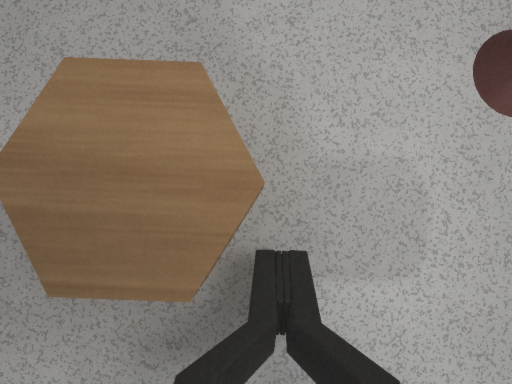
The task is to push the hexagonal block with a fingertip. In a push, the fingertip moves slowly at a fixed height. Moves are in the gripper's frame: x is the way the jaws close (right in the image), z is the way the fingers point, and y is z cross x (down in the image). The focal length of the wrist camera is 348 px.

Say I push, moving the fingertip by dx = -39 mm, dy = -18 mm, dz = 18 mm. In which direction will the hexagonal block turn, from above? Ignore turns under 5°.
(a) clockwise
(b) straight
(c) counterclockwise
b
